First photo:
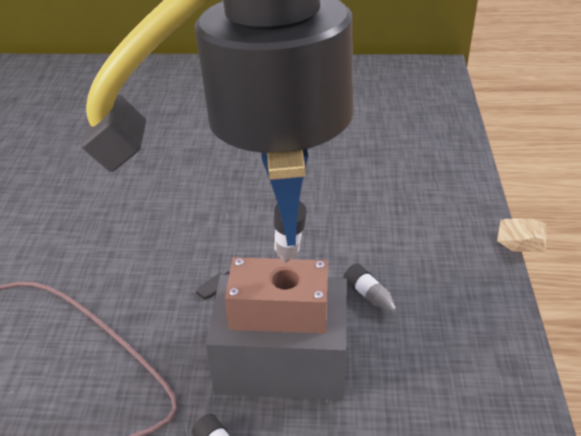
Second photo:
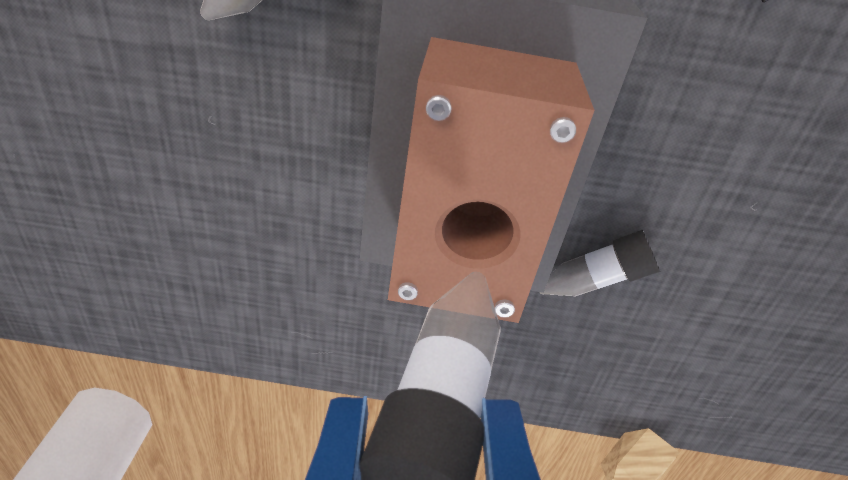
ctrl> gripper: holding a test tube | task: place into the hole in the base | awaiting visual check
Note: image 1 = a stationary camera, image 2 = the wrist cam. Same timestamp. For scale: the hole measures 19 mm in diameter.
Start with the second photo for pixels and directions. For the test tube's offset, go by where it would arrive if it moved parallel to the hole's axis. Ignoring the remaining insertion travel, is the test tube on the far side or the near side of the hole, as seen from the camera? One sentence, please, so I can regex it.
It is on the far side.
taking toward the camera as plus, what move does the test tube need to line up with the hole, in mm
+0.8 mm
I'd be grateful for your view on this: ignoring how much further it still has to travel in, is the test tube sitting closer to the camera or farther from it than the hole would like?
farther
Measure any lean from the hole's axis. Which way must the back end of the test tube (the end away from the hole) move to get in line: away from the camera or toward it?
Toward it
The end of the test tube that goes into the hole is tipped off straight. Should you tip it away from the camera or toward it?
away
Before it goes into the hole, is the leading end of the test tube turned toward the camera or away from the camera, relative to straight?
toward
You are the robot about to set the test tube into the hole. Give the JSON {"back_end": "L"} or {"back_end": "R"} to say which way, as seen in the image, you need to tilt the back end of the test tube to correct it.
{"back_end": "R"}
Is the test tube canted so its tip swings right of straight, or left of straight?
Right
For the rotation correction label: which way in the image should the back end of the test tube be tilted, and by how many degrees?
Right, 10.7°
